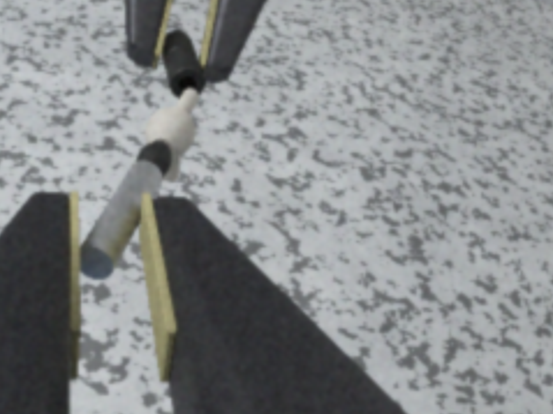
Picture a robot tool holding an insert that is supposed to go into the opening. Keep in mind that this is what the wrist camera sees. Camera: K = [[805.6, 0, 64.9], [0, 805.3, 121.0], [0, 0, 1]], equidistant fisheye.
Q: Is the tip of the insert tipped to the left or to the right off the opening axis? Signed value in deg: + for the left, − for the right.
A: -20
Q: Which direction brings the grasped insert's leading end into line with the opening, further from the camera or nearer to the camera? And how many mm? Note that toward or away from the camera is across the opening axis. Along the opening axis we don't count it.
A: Further, 2.0 mm
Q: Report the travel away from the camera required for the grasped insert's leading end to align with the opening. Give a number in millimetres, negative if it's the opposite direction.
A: 2.0
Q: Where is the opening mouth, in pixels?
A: (187, 84)
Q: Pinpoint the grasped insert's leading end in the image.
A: (191, 96)
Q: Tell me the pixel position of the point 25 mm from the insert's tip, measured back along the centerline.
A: (158, 153)
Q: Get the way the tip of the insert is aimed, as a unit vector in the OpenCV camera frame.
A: [0.37, -0.44, 0.82]
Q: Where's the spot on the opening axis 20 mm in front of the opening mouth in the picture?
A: (200, 126)
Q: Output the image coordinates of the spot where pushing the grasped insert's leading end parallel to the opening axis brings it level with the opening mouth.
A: (185, 76)
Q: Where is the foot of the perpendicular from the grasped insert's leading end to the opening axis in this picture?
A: (193, 104)
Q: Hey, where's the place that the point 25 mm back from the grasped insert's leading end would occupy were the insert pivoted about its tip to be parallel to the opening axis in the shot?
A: (208, 156)
